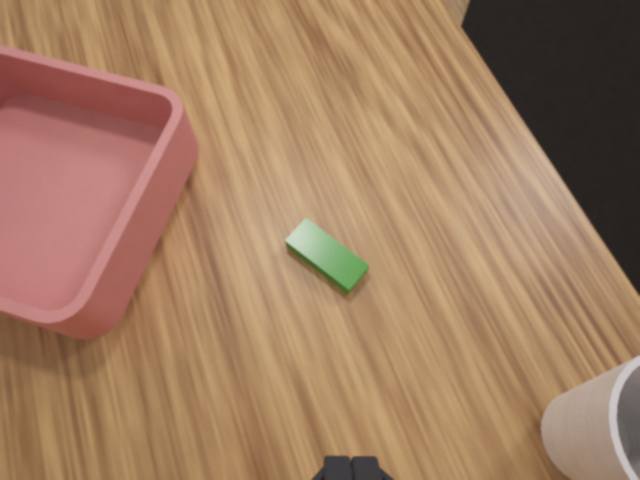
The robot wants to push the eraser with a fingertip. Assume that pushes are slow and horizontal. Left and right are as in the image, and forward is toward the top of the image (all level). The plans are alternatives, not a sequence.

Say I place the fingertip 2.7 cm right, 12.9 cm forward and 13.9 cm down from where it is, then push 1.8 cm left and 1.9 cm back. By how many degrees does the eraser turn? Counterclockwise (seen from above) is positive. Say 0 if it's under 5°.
-34

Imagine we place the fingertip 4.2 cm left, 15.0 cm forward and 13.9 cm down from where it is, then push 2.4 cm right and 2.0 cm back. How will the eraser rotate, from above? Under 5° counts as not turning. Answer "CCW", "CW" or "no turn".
no turn

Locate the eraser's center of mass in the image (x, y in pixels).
(326, 255)

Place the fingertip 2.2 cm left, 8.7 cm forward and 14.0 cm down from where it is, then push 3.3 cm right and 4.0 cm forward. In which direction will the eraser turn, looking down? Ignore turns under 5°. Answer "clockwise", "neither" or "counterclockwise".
counterclockwise

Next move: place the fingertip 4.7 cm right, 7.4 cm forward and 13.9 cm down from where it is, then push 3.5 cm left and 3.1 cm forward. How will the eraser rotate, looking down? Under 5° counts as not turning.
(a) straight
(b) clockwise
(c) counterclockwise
a
